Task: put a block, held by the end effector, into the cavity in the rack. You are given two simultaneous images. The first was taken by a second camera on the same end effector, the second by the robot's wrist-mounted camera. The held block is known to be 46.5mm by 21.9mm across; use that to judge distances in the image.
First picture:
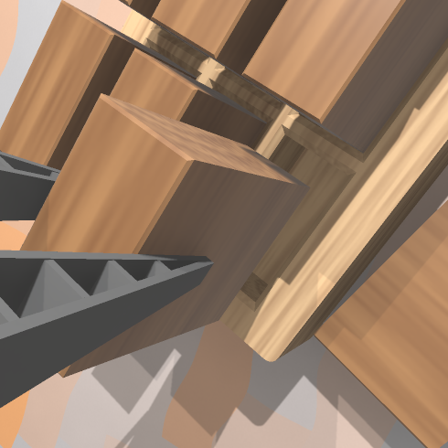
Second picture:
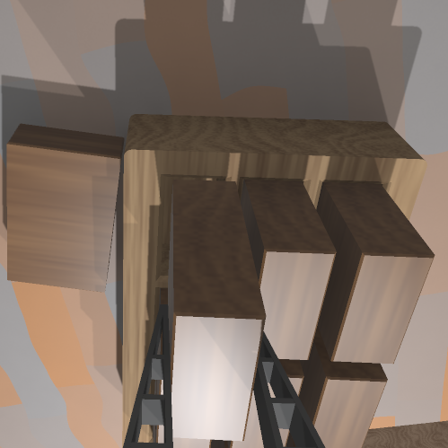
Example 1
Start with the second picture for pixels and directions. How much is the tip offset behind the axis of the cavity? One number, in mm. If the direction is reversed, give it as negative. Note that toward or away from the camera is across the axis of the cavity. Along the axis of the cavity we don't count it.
-6.7
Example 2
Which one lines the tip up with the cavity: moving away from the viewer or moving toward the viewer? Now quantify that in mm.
Away, 6.7 mm
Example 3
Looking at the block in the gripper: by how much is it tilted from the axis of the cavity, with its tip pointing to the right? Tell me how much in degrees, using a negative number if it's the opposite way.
1
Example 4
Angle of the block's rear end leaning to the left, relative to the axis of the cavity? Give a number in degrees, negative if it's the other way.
1
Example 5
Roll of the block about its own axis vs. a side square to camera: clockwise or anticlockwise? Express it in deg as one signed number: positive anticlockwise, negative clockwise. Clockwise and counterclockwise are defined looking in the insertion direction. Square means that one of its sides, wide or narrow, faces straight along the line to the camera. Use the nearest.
-8
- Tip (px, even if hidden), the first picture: (233, 234)
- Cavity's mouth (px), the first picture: (267, 219)
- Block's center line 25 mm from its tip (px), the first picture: (195, 235)
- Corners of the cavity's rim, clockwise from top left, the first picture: (282, 133), (346, 174), (253, 303), (199, 258)
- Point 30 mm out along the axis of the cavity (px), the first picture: (228, 217)
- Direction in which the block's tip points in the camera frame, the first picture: [0.50, -0.01, 0.86]
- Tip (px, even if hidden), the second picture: (199, 235)
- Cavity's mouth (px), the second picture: (191, 232)
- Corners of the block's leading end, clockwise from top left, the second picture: (174, 180), (233, 182), (221, 283), (169, 281)
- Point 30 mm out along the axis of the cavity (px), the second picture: (195, 278)
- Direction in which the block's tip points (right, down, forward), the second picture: [0.06, -0.52, 0.85]
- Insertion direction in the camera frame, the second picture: [0.04, -0.52, 0.85]
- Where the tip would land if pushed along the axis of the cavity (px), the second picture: (197, 217)
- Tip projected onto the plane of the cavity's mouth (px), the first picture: (249, 234)
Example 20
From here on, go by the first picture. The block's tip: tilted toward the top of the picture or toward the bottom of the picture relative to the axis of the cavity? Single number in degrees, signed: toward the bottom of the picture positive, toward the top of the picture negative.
0
